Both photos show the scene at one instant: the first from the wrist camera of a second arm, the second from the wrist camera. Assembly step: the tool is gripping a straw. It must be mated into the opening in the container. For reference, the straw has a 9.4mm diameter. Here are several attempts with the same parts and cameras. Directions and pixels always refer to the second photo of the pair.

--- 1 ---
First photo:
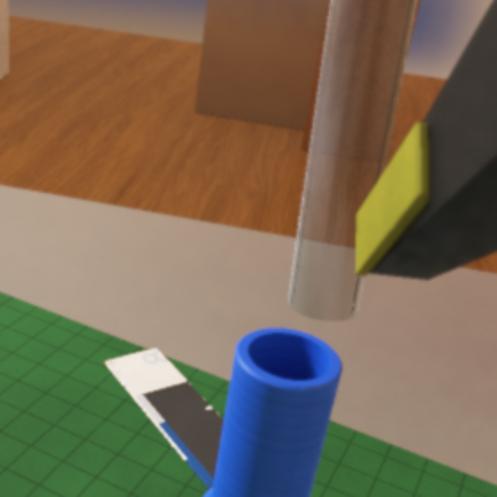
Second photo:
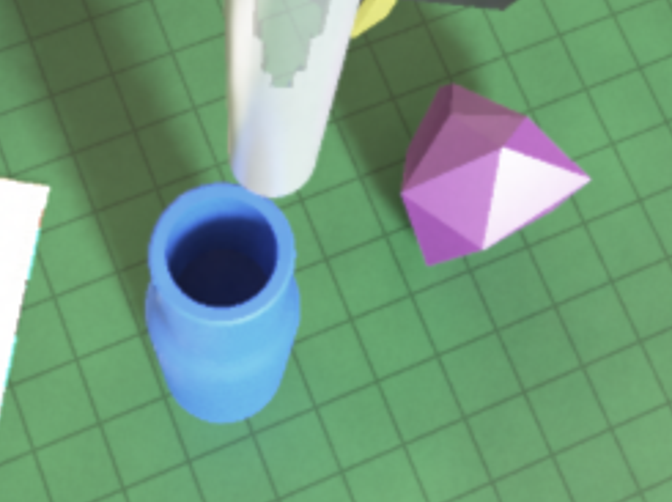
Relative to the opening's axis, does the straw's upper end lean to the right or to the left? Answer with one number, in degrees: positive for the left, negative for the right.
0

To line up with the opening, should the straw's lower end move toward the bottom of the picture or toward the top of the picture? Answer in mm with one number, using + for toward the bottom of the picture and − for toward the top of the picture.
8

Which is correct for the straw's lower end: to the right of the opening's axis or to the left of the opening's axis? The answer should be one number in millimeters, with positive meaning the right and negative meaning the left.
5

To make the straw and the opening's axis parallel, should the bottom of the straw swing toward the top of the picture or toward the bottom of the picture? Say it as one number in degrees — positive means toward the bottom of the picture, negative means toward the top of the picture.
4
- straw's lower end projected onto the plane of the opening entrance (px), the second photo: (268, 187)
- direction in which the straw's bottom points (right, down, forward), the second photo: [-0.09, 0.25, 0.96]

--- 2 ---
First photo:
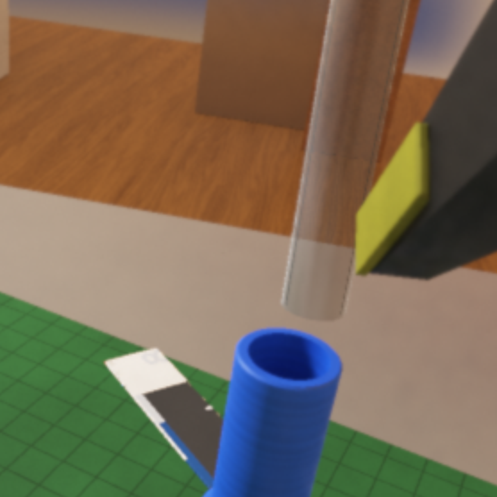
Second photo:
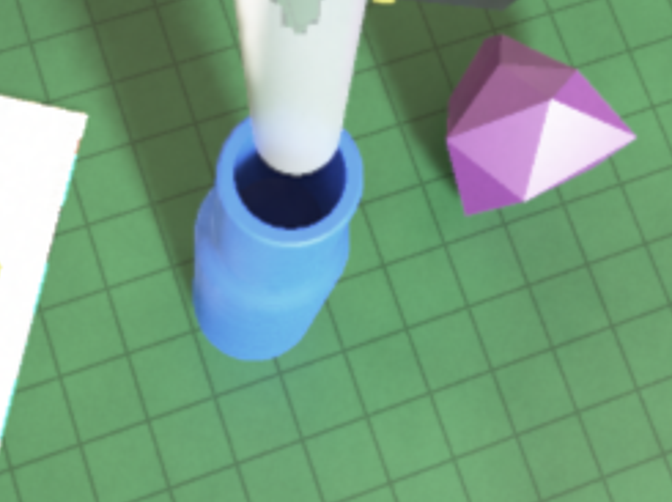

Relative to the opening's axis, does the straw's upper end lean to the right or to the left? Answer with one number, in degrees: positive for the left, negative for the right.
4

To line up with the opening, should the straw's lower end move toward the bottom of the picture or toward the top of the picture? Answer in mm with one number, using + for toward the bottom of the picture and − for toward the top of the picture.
2

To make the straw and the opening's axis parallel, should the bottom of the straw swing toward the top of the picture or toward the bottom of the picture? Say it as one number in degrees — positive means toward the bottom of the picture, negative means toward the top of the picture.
5
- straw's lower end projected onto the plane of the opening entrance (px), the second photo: (290, 153)
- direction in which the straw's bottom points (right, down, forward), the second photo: [-0.05, 0.21, 0.98]

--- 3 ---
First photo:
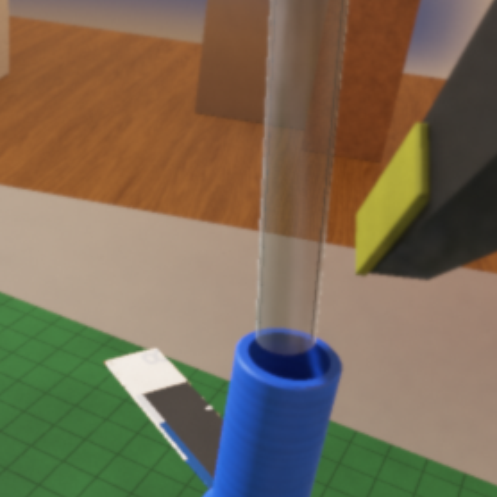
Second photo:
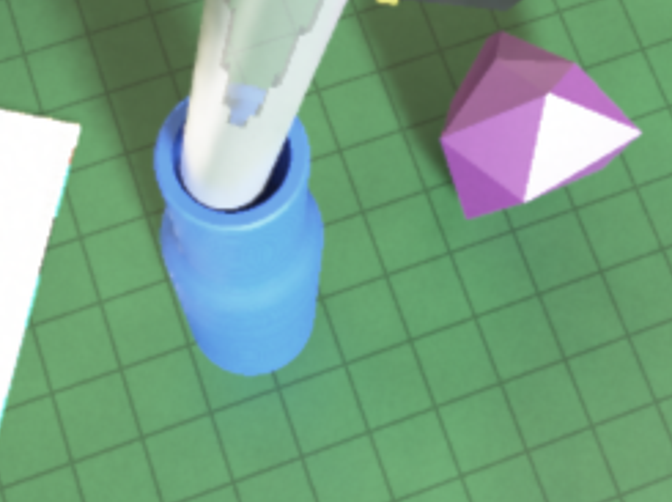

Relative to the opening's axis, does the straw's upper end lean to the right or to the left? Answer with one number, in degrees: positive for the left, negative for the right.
-5

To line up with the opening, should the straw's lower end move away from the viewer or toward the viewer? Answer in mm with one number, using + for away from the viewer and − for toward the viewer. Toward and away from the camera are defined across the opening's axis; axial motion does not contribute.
2

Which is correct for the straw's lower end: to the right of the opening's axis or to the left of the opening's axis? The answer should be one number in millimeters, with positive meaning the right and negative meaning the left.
-1

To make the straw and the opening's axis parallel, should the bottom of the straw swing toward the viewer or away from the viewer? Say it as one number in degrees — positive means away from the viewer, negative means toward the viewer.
-4
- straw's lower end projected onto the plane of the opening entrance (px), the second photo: (225, 170)
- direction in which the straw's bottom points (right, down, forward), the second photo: [-0.16, 0.27, 0.95]

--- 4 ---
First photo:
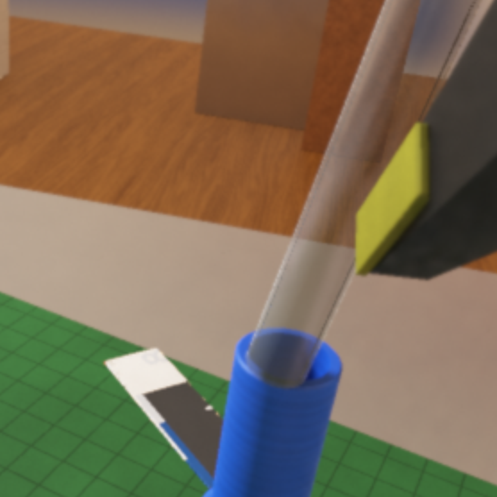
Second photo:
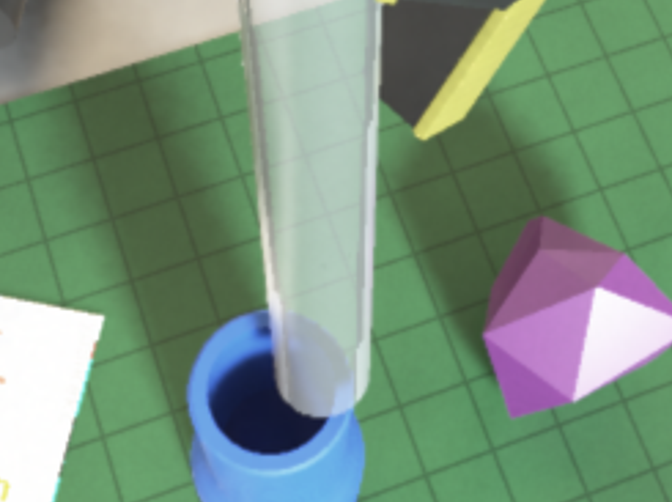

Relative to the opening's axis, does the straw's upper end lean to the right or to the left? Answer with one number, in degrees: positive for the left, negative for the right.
2

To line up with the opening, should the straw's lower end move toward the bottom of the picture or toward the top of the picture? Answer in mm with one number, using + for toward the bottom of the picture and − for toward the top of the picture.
2

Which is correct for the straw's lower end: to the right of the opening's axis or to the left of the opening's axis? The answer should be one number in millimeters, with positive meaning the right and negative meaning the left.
5

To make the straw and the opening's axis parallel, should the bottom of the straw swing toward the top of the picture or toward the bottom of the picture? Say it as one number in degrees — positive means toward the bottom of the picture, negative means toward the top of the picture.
-10
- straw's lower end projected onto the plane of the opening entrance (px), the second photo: (322, 374)
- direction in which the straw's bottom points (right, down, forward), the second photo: [-0.01, 0.57, 0.82]

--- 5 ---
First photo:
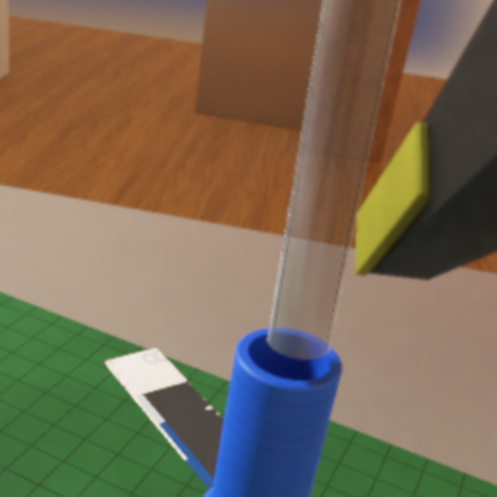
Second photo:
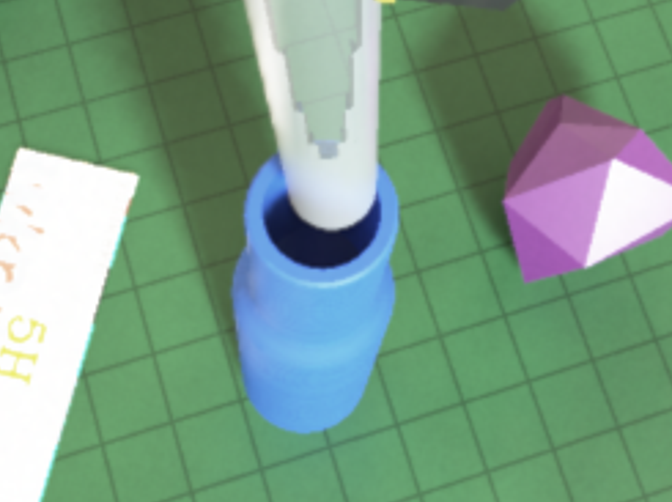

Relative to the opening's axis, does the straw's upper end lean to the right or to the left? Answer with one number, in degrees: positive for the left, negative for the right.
3

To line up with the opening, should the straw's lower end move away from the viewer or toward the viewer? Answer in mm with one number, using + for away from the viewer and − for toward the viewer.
-2

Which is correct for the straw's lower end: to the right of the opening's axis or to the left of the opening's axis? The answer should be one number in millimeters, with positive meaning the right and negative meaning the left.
1

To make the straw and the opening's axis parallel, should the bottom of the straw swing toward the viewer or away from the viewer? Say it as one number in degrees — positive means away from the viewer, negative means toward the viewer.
-4
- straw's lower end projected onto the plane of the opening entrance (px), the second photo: (330, 195)
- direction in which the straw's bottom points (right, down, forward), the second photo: [0.00, 0.30, 0.95]
